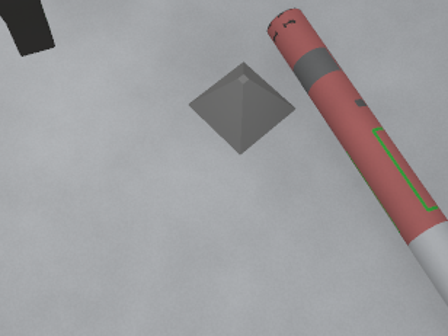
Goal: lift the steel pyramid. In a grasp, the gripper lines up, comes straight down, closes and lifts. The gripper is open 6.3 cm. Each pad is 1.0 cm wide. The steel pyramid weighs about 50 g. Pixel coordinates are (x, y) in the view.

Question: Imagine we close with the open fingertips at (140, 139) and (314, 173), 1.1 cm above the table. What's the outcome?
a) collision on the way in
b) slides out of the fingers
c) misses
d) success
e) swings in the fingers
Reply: c
